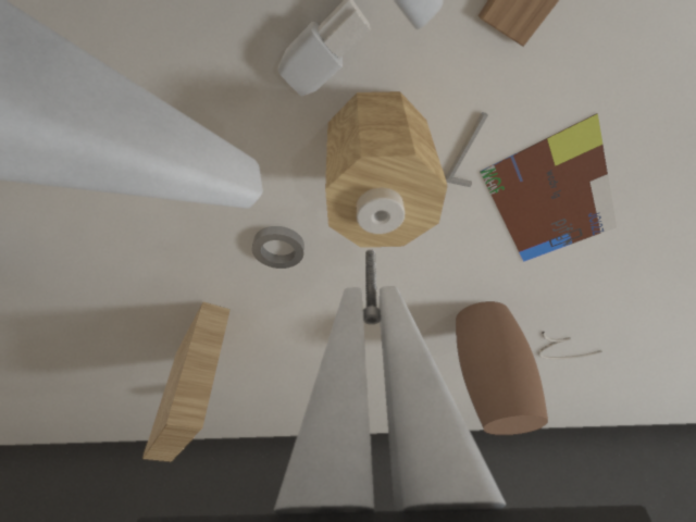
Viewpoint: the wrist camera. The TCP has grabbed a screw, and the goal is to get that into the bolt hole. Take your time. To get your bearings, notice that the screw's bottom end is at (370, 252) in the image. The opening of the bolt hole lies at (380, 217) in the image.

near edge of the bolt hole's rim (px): (380, 212)
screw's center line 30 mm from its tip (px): (371, 319)
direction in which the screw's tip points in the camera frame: [0.03, -0.75, 0.67]
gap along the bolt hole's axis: 6.6 mm
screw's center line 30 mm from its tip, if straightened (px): (375, 319)
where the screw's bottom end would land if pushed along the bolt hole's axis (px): (369, 240)
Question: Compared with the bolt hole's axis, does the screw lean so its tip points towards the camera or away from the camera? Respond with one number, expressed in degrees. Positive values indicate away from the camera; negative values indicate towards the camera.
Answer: 1
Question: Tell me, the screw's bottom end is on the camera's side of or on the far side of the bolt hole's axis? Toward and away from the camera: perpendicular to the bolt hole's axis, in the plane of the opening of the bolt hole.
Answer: far side
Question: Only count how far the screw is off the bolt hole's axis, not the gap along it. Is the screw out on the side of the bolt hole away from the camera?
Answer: Yes
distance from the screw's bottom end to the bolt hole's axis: 12.6 mm
